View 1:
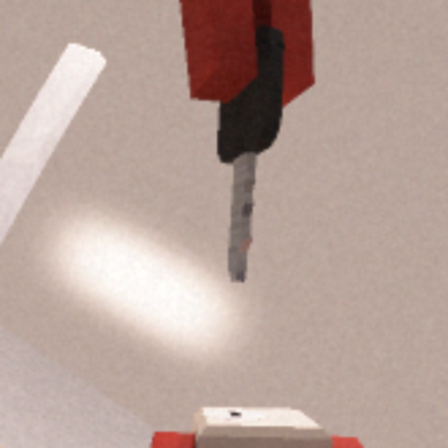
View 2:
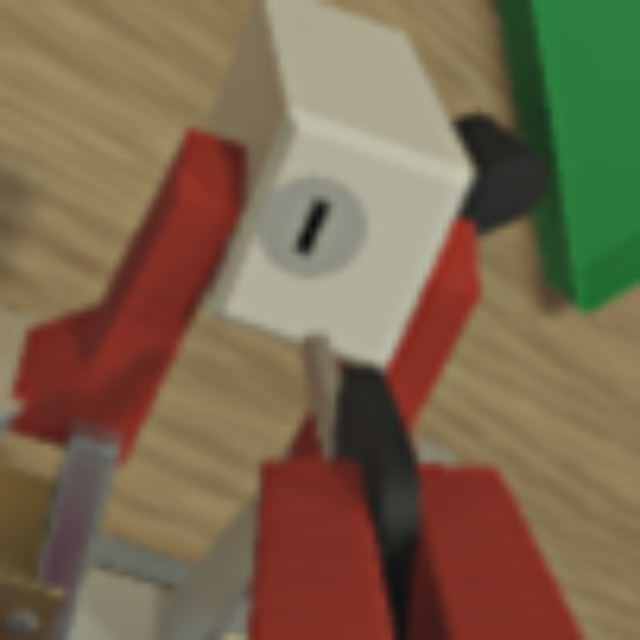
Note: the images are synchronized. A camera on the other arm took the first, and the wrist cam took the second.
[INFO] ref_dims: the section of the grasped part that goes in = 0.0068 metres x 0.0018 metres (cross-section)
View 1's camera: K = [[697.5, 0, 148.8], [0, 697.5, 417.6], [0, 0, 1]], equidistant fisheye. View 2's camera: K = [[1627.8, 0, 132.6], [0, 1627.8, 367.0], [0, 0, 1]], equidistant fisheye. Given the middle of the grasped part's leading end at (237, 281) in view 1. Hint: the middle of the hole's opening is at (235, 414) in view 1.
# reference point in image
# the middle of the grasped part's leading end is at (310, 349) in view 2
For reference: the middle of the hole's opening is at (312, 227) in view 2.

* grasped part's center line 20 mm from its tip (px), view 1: (244, 176)
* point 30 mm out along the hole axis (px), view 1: (240, 257)
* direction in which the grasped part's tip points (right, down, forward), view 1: [-0.07, 0.99, 0.11]
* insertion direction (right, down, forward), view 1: [-0.02, 0.99, 0.14]
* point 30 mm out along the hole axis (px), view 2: (335, 340)
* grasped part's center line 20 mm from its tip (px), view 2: (339, 441)
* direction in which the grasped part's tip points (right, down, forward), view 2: [-0.03, -0.43, 0.90]
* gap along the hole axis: 25.0 mm
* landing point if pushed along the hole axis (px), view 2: (294, 254)
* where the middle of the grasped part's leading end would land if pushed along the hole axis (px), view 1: (233, 417)
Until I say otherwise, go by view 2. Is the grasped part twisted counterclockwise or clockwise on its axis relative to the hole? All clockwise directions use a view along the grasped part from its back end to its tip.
counterclockwise
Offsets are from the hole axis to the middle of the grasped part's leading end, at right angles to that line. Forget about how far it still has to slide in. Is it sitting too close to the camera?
No
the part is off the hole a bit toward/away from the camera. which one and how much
away, 2.9 mm
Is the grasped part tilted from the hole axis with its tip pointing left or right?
left
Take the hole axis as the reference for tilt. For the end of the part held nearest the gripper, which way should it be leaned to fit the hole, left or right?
left
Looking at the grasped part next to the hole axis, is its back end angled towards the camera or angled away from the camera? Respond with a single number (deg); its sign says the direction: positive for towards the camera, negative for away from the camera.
0
